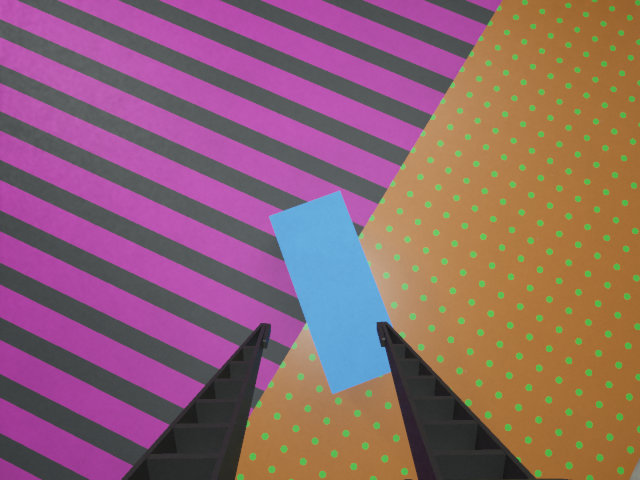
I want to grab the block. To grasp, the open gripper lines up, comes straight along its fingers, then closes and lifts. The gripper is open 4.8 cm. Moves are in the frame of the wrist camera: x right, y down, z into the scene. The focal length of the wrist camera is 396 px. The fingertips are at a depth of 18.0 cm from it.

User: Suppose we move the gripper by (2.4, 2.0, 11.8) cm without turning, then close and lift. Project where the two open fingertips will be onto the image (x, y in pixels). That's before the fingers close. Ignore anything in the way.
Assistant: (322, 319) and (386, 318)

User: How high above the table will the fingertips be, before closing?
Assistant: 3.5 cm

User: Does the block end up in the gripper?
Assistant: No

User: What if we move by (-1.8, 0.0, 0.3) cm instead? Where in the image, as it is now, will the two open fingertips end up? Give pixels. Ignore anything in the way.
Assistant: (233, 325) and (336, 324)

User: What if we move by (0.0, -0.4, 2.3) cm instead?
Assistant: (276, 309) and (369, 308)
